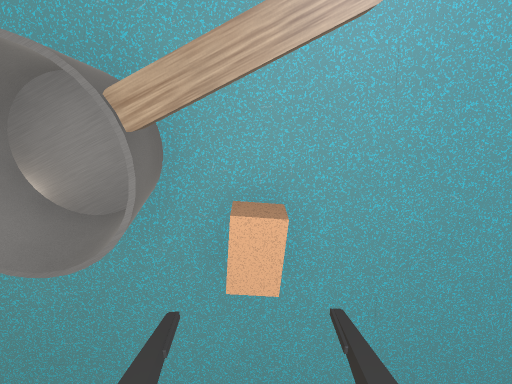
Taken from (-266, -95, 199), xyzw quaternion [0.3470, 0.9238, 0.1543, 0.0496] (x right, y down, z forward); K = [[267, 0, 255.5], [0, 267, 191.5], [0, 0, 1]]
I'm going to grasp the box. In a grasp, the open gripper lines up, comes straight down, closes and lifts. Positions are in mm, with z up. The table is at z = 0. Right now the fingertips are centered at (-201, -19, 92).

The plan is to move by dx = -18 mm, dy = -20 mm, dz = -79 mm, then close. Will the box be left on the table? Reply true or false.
true

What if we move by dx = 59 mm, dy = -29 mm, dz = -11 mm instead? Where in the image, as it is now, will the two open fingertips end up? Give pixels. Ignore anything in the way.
(72, 324) and (208, 322)

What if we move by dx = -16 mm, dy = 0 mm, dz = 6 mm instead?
(200, 306) and (360, 302)
